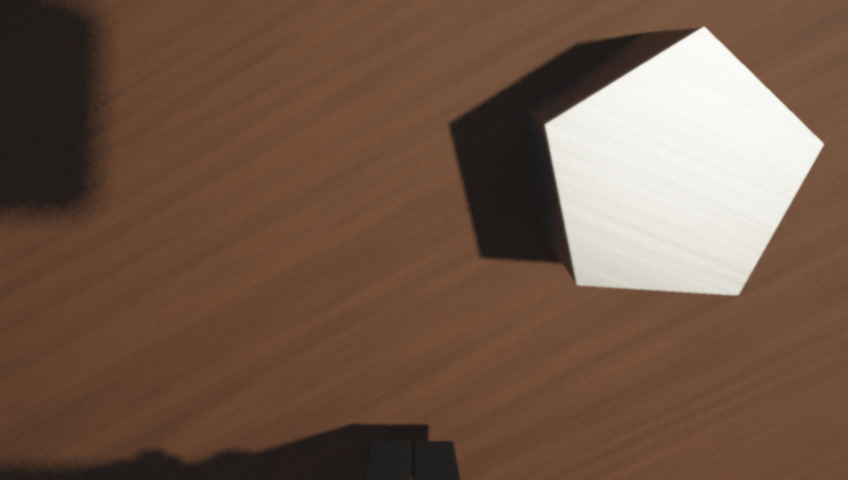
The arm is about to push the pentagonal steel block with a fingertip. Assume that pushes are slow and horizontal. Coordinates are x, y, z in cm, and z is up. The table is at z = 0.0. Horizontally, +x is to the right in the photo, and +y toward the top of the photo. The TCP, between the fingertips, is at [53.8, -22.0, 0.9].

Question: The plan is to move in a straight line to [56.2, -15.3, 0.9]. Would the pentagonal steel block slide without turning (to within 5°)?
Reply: No
